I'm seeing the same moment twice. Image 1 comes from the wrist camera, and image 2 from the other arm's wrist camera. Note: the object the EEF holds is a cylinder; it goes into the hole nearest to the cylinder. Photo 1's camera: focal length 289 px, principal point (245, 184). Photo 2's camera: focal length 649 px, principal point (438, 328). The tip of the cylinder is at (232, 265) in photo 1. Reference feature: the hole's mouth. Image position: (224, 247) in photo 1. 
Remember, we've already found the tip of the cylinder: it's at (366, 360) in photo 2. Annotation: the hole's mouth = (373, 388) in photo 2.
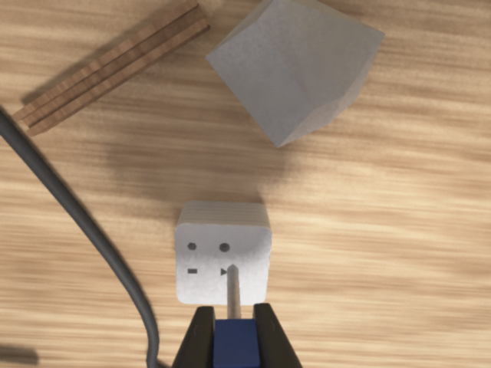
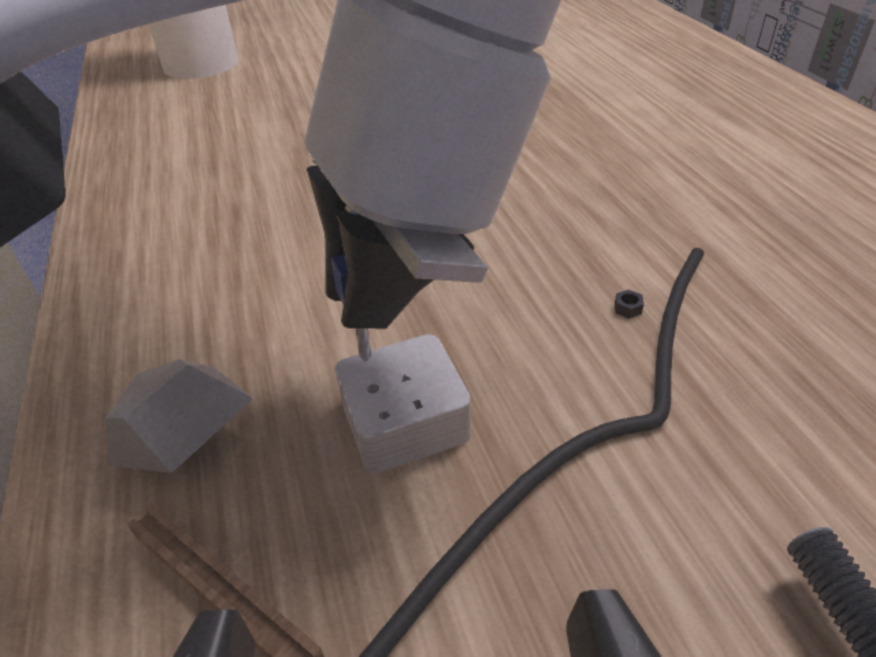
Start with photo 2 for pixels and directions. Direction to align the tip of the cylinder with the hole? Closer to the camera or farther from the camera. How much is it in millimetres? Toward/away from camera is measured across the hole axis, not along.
closer, 3.7 mm

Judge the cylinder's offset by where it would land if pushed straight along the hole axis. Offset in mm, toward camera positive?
-3.7 mm

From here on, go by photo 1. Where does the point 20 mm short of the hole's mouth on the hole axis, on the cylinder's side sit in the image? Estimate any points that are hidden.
(222, 277)

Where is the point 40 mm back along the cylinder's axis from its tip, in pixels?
(235, 357)

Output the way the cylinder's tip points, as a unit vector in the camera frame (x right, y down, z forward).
[-0.06, -0.41, 0.91]

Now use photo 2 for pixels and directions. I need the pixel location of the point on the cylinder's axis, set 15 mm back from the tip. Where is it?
(362, 331)

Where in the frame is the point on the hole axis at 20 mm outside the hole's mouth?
(367, 353)

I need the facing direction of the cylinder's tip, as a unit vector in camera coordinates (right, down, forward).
[0.03, 0.76, 0.66]

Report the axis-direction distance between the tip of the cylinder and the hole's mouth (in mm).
13.0 mm

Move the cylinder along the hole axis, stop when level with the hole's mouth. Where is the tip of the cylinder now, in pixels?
(369, 382)

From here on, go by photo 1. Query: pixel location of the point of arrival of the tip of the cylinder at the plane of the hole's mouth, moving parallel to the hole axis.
(232, 247)
